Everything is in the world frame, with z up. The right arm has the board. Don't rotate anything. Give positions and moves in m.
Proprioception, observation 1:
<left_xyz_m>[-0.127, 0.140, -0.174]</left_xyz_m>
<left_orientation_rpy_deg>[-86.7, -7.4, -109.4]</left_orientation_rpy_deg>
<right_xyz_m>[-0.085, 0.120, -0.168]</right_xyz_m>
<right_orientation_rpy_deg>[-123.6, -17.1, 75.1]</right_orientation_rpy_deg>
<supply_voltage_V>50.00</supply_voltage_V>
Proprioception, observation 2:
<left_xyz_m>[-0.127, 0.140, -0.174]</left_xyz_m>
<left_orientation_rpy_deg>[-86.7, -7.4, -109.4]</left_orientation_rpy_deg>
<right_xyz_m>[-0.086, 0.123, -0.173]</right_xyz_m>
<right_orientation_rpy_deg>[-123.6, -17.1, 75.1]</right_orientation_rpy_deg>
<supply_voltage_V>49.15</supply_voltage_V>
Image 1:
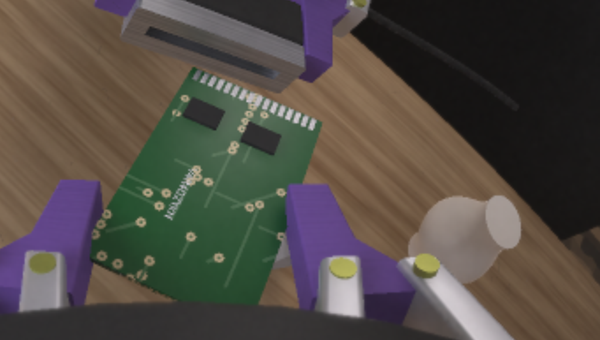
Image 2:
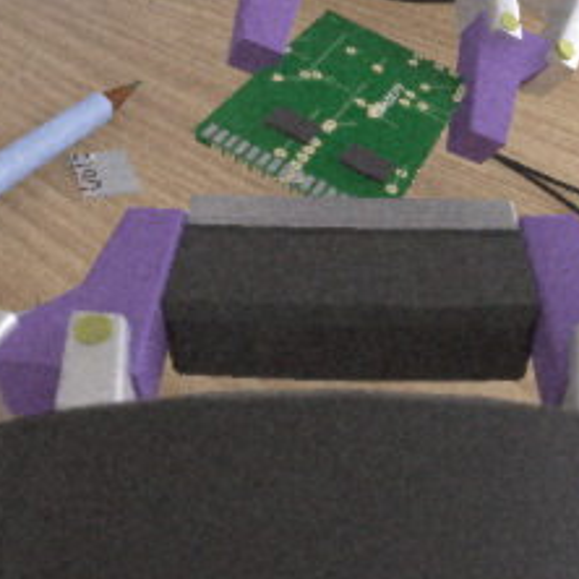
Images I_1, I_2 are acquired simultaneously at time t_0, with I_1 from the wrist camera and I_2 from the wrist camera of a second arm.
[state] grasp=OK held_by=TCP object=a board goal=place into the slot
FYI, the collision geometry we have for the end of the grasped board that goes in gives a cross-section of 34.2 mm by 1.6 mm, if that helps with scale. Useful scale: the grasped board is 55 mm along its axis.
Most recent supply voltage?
49.15 V
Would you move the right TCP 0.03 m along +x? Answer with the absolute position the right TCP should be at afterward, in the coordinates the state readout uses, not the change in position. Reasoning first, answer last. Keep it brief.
Now at [-0.086, 0.123, -0.173]
Move by [0.030, 0.000, 0.000]
x: -0.086 + 0.030 = -0.056
y: 0.123 + 0.000 = 0.123
z: -0.173 + 0.000 = -0.173
Answer: [-0.056, 0.123, -0.173]
